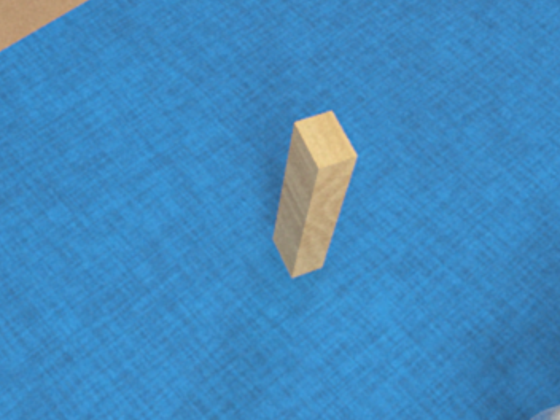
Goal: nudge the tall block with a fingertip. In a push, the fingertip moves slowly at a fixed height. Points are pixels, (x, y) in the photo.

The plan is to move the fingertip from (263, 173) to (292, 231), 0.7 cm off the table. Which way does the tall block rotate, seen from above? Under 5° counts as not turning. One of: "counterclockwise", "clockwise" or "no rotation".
no rotation
